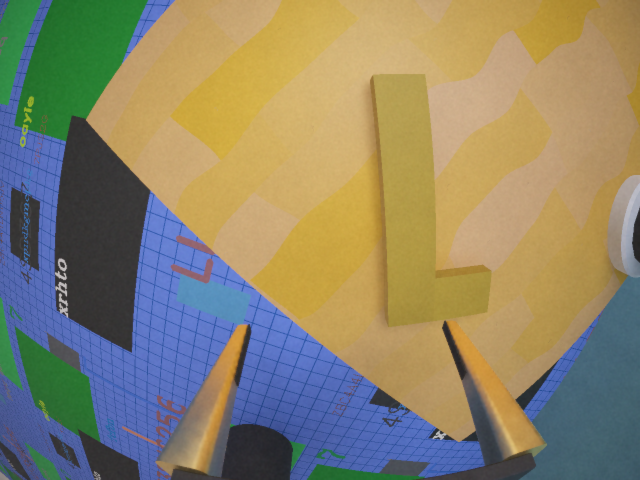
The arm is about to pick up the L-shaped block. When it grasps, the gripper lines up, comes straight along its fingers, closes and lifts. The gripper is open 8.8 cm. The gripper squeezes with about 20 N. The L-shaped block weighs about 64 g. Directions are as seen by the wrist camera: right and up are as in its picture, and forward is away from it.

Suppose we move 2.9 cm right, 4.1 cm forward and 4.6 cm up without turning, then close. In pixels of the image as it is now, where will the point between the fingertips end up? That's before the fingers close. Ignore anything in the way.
(392, 227)

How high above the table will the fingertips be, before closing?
0.8 cm

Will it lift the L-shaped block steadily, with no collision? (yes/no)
yes

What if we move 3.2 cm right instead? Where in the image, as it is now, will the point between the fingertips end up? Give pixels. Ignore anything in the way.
(419, 326)

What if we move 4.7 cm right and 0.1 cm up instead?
(448, 322)

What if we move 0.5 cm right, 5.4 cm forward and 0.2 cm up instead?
(349, 301)

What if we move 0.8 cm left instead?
(331, 329)

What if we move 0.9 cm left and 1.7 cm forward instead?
(328, 319)

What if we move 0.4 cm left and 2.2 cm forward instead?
(337, 316)

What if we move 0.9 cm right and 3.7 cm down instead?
(366, 401)
